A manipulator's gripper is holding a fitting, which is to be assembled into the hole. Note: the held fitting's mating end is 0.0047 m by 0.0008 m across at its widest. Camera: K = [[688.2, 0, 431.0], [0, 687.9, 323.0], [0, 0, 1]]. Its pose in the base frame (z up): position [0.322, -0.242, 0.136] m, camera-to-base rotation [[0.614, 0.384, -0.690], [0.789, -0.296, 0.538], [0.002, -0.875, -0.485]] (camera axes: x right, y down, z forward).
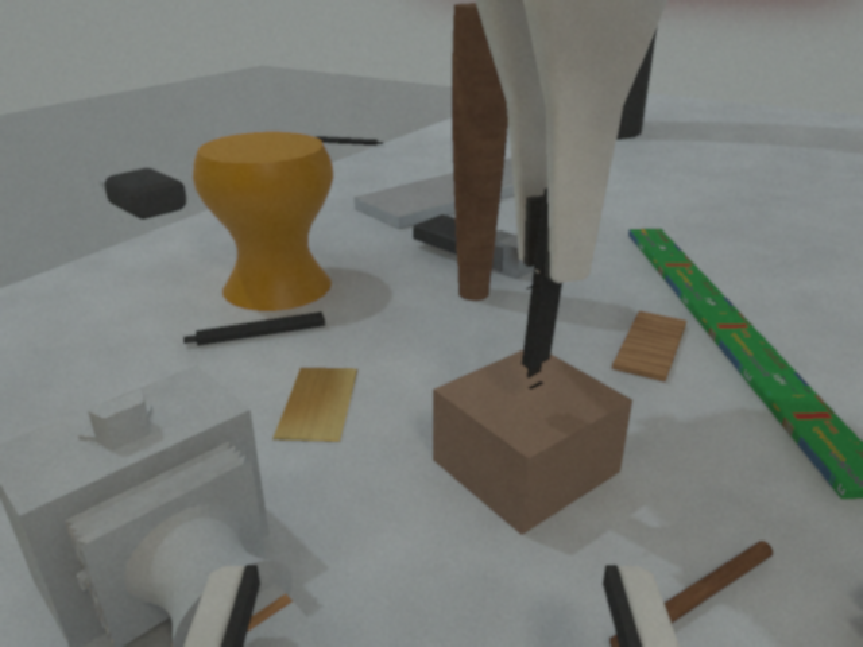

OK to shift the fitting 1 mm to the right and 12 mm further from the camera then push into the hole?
Not yet. Swing the fitting's back end 3 deg to the left and 9 deg further from the camera, pivoting on its leading end. Then make that move, and slide it straight in.
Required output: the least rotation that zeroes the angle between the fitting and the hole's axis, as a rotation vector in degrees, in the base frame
[-5, -8, 0]
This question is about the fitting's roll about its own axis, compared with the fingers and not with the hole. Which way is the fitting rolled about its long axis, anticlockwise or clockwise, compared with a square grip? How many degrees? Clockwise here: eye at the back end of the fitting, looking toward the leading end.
Can't tell exactly from this view: probably between 11 deg anticlockwise and 46 deg anticlockwise. A closer look or another angle would help.
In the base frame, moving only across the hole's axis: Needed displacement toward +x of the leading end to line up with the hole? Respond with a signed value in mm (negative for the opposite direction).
-7
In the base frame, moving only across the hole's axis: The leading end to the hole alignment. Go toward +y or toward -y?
+y
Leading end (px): [533, 374]
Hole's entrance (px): [535, 385]
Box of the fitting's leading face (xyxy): [526, 370, 541, 379]
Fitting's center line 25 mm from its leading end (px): [545, 297]
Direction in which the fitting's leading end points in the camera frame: [-0.02, 0.78, 0.62]
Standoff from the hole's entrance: 11 mm
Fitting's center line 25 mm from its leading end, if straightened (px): [541, 288]
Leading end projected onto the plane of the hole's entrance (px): [530, 409]
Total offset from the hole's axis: 12 mm
